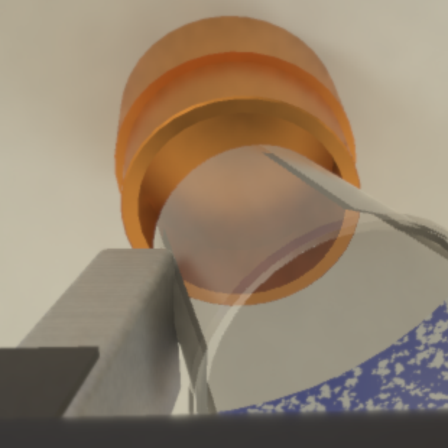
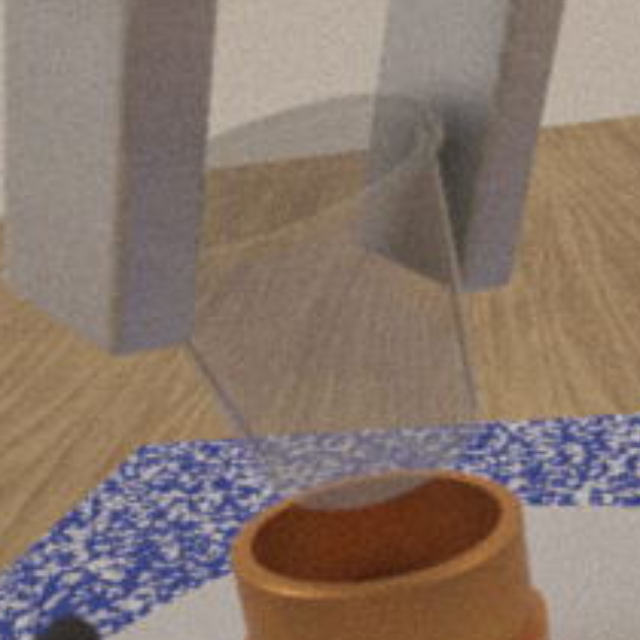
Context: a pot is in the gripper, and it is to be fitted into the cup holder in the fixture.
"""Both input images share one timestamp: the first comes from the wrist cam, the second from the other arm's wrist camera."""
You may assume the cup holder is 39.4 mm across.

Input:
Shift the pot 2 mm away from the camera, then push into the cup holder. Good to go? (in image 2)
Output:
Not yet. Swing the pot's tail end 11.3 degrees right and 11.9 degrees away from the camera, pivoting on its leading end. Then make that move, and slide it straight in.
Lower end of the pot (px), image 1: (248, 234)
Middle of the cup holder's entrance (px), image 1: (244, 208)
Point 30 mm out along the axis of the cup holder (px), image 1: (256, 296)
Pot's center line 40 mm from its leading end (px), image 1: (347, 359)
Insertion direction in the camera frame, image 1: [-0.19, -0.50, 0.85]
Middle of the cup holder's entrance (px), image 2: (376, 524)
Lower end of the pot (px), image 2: (375, 436)
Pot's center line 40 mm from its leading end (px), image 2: (274, 191)
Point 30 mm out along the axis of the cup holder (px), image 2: (345, 338)
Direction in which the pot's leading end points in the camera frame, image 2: [0.28, 0.77, 0.57]
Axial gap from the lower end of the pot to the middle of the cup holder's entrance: 15 mm
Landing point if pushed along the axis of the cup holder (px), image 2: (390, 528)
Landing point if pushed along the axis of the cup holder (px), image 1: (243, 194)

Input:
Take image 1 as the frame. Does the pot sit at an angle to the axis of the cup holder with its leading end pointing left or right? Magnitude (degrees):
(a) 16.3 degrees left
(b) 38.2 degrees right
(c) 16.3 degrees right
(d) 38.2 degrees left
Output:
a

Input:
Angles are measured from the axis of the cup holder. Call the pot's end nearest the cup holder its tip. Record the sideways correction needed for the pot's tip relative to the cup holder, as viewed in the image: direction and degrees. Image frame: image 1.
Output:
Right, 16.3°
